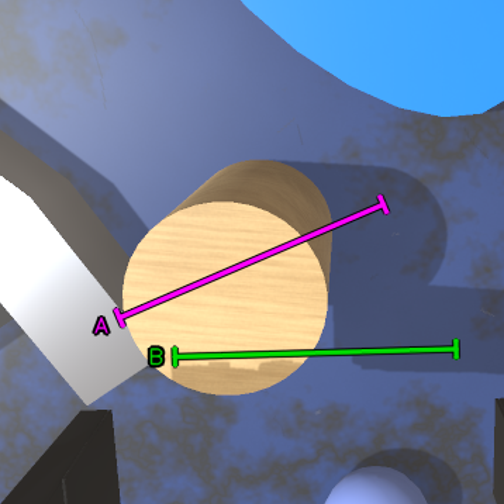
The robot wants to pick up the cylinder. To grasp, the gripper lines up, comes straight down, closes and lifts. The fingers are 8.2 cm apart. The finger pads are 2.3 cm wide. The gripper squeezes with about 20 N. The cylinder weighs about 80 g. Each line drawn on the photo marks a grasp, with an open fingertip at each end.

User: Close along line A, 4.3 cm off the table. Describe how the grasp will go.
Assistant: It's held firmly, and lifts cleanly.
